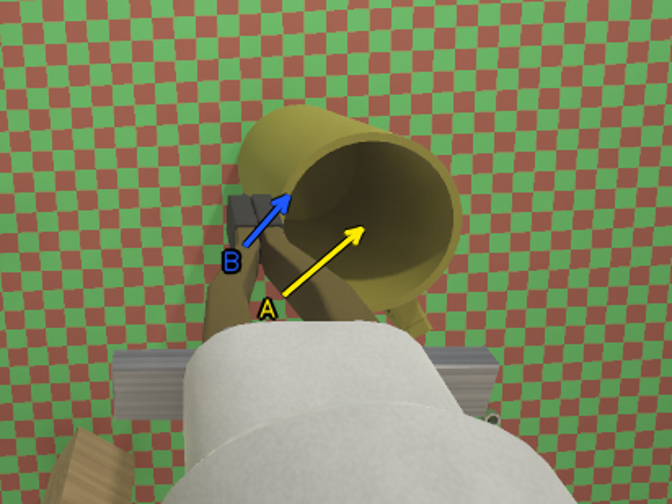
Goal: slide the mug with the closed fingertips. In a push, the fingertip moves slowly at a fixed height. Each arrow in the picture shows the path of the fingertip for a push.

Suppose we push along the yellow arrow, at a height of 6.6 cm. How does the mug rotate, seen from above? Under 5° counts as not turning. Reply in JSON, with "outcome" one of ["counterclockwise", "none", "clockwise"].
{"outcome": "counterclockwise"}
